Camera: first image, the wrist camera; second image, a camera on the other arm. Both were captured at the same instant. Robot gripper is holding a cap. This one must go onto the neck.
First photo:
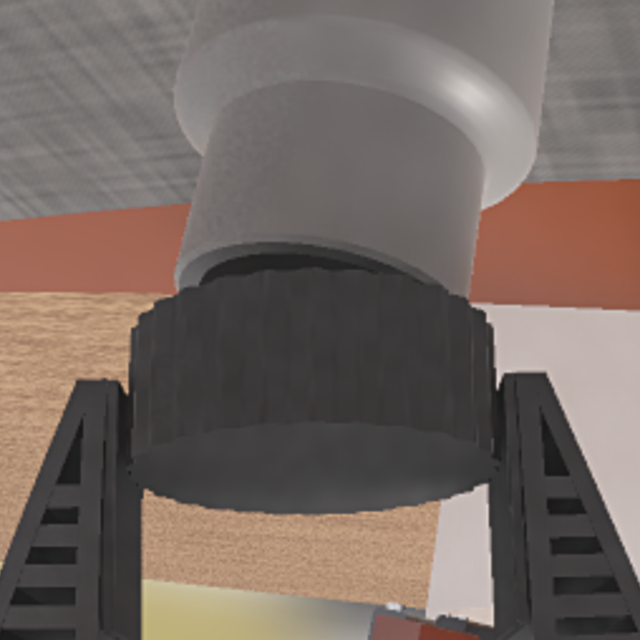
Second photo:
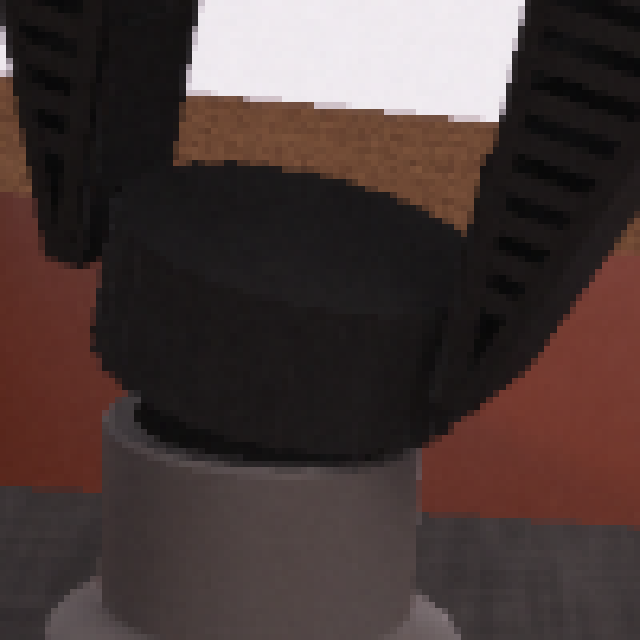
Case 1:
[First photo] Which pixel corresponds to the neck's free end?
(317, 310)
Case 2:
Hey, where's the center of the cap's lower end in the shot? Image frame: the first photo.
(312, 341)
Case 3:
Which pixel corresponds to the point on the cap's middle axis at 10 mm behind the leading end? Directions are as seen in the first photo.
(312, 441)
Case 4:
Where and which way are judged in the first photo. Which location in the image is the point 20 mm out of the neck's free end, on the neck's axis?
(282, 502)
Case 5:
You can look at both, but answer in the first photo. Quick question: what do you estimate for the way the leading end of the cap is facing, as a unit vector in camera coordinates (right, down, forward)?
[-0.04, -0.97, 0.26]
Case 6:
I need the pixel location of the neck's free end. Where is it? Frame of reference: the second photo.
(264, 418)
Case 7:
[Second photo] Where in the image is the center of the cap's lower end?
(279, 369)
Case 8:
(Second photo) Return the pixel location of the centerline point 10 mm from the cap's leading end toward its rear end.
(299, 269)
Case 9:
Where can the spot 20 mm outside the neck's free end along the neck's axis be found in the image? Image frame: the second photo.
(273, 205)
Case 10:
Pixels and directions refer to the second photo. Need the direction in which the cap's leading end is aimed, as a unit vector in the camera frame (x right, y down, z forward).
[-0.22, 0.86, 0.47]
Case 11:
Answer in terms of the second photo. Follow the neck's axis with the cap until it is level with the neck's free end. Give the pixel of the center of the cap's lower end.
(277, 413)
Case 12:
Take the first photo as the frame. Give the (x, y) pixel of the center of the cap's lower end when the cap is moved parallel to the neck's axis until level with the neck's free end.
(319, 302)
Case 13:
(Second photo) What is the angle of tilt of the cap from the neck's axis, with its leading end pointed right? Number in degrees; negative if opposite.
-8
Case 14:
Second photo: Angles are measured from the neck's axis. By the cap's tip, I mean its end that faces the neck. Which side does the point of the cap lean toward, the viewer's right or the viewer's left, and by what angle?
The viewer's left, 8°
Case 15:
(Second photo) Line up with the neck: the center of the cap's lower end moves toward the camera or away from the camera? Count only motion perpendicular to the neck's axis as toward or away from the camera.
Toward
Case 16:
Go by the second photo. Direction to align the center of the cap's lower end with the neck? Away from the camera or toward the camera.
Toward
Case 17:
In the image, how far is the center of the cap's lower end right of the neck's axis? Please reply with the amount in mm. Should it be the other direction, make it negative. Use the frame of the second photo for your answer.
1.1
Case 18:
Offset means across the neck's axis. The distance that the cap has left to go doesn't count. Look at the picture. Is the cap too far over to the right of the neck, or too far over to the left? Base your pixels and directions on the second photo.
right
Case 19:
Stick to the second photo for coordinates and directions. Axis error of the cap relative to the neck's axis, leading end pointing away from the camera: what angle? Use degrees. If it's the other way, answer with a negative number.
7
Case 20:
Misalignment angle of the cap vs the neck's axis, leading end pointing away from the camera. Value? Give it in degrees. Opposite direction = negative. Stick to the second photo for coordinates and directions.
7
